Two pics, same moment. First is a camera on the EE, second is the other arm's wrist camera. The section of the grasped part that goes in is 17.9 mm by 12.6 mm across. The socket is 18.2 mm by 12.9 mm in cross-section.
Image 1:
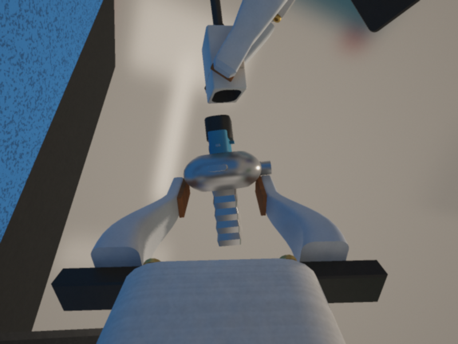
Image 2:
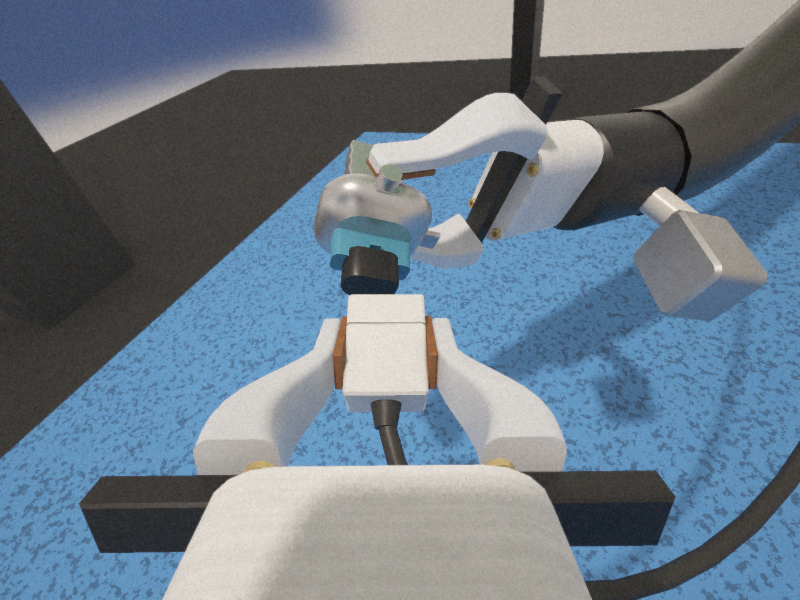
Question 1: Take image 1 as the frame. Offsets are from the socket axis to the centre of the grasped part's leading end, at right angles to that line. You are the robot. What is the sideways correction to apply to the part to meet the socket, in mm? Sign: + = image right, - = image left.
+5.1 mm

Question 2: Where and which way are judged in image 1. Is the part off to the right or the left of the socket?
It's off to the left.

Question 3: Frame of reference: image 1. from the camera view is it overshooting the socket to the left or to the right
to the left

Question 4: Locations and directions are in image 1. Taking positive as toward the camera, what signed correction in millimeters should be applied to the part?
+4.4 mm
